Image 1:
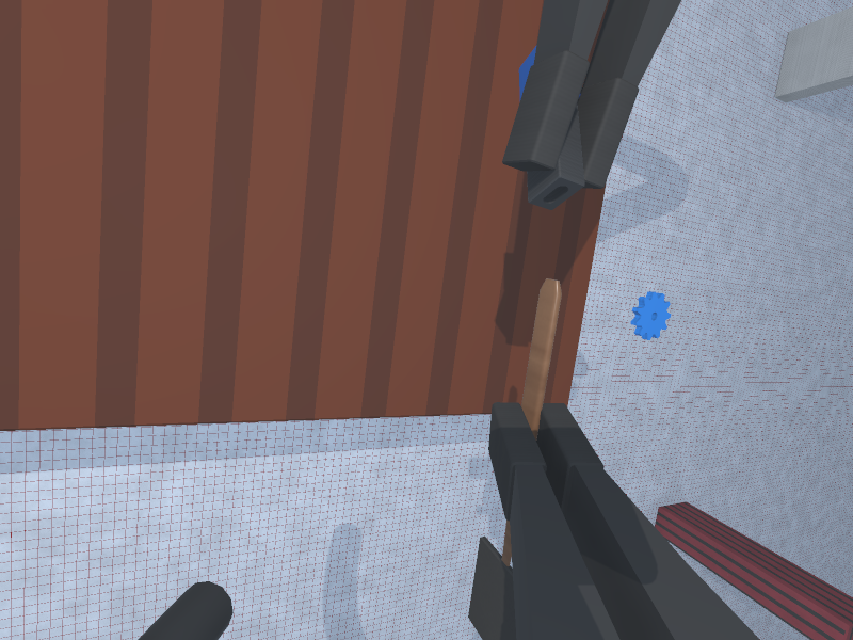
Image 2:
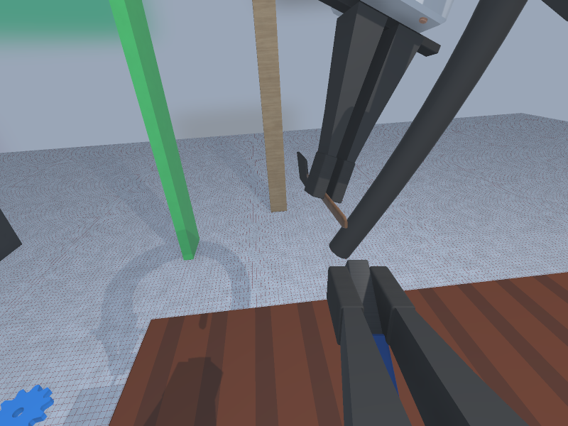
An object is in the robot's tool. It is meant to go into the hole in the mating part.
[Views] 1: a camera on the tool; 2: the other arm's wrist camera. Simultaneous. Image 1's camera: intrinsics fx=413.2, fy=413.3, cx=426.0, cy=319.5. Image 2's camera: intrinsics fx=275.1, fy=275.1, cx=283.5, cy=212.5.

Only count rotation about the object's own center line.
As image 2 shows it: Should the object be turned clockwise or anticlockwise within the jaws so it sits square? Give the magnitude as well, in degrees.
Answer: 26° clockwise
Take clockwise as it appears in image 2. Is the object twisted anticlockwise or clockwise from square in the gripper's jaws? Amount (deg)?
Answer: 26° anticlockwise
